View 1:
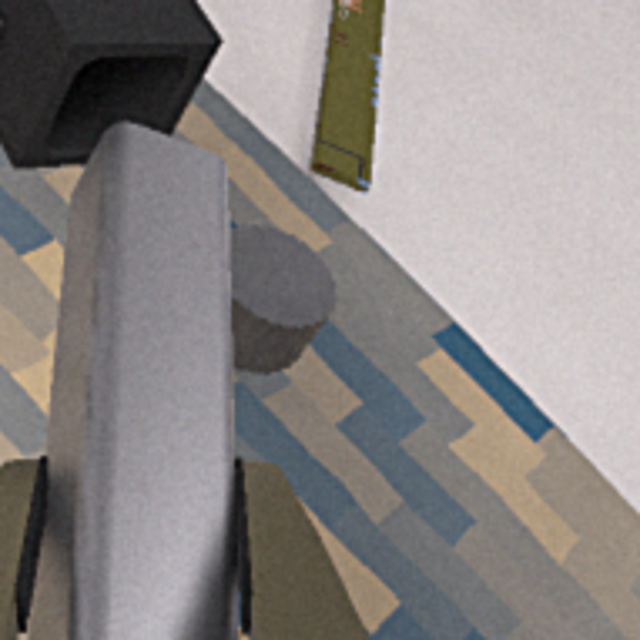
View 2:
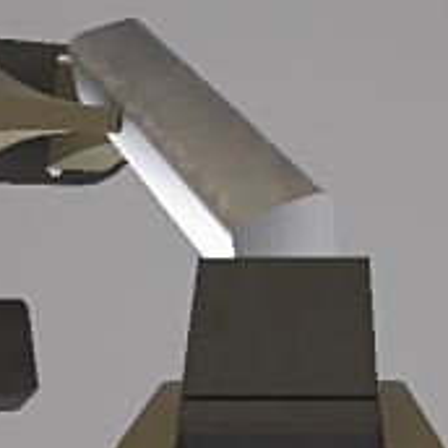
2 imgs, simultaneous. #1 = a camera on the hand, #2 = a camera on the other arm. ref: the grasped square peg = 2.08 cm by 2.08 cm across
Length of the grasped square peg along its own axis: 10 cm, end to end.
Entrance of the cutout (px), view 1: [118, 106]
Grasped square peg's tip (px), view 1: [147, 185]
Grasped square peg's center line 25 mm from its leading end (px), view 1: [143, 294]
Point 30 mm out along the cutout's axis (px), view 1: [196, 243]
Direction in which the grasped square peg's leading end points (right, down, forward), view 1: [0.01, -0.81, 0.59]
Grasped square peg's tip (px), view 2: [286, 251]
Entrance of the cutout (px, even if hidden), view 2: [285, 318]
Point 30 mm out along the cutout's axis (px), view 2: [288, 217]
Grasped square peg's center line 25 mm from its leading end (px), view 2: [229, 189]
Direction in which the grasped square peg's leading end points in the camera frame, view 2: [0.48, 0.61, -0.63]
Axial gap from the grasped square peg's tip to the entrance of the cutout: 14.8 mm
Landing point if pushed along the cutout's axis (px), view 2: [284, 304]
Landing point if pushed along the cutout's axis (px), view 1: [111, 120]
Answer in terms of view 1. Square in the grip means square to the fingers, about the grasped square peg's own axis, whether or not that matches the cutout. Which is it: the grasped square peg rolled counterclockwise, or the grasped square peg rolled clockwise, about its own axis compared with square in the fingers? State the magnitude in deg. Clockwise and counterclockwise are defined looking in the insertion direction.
25° clockwise
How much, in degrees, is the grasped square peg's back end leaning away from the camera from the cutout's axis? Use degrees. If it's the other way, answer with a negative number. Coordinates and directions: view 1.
-22
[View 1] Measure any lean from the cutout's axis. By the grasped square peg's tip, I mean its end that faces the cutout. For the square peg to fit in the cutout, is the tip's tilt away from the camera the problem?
Yes
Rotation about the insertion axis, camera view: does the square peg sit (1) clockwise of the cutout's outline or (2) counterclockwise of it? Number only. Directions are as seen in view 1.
1
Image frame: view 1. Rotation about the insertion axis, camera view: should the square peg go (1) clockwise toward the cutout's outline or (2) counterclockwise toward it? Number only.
2
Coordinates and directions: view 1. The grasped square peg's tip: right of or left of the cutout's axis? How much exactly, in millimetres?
2.2 mm left
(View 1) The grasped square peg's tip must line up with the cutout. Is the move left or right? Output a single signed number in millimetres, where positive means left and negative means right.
-2.2
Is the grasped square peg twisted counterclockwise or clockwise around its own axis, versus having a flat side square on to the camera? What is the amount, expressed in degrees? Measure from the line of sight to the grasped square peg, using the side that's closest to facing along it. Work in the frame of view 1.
22° clockwise
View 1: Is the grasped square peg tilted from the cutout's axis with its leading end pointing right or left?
Right
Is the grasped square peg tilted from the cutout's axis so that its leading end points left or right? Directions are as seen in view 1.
Right
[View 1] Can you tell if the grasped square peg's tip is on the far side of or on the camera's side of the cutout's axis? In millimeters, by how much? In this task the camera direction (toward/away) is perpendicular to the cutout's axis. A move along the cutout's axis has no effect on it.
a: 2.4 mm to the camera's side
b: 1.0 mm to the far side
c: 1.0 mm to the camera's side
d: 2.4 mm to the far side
d
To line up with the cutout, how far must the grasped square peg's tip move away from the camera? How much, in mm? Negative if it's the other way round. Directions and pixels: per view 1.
-2.4
